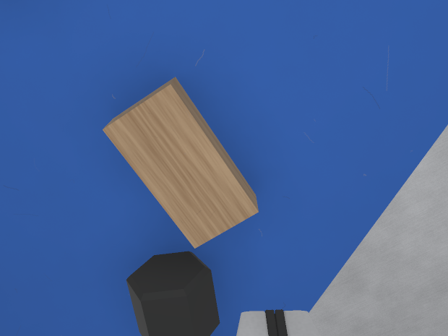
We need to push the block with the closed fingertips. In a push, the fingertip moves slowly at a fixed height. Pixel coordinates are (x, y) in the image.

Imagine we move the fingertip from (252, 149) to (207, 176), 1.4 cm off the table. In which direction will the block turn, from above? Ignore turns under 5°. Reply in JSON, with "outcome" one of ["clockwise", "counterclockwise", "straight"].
{"outcome": "clockwise"}
